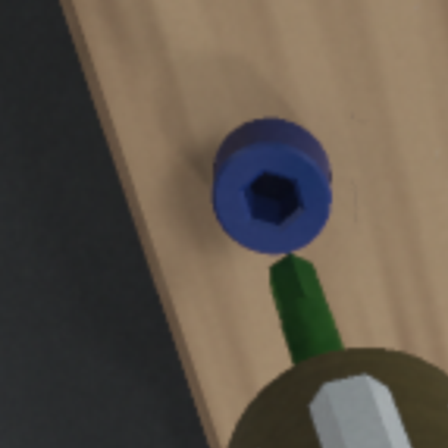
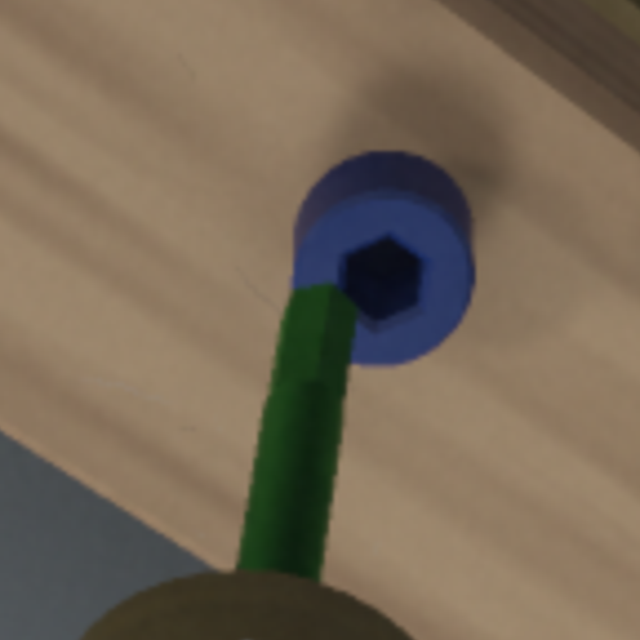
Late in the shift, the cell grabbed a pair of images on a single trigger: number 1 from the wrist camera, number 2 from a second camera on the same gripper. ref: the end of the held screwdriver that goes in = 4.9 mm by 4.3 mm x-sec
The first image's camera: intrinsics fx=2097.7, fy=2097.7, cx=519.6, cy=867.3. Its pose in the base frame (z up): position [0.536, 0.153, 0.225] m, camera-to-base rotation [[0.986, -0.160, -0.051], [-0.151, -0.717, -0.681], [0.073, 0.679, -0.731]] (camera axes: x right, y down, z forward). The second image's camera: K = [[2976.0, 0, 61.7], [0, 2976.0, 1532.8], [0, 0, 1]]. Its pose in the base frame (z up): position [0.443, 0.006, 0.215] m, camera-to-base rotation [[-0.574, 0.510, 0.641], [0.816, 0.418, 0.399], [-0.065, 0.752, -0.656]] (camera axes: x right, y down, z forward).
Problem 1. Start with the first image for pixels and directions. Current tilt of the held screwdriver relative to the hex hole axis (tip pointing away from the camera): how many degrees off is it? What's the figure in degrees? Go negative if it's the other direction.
+3.1
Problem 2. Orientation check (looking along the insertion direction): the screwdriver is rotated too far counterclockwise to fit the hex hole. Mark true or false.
False
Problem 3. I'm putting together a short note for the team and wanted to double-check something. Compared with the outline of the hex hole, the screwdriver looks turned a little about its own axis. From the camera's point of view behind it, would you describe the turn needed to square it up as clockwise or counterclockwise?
Counterclockwise
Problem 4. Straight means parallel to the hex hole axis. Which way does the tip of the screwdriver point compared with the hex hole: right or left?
Left
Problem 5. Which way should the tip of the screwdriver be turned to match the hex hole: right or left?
Right
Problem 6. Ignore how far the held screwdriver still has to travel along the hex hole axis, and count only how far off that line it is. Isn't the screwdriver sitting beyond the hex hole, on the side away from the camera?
Yes
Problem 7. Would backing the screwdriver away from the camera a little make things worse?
Yes
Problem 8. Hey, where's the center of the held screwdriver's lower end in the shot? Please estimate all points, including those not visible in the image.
x=291, y=275
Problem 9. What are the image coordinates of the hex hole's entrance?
x=271, y=201
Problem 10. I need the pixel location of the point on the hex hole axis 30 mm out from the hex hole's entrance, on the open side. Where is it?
x=266, y=356
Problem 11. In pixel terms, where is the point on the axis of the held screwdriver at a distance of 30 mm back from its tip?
x=342, y=425
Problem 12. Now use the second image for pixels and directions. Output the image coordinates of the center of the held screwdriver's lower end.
x=319, y=313
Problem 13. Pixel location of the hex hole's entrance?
x=383, y=283
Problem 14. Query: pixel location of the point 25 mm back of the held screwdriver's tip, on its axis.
x=277, y=581
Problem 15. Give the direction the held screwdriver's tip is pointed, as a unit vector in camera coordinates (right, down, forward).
[0.14, -0.83, 0.54]
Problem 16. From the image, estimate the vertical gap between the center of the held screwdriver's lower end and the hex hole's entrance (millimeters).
7.4 mm
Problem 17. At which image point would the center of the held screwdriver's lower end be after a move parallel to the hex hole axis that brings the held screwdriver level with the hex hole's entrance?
x=320, y=256
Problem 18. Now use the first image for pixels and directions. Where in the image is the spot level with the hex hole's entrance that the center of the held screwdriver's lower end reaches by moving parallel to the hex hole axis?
x=291, y=240
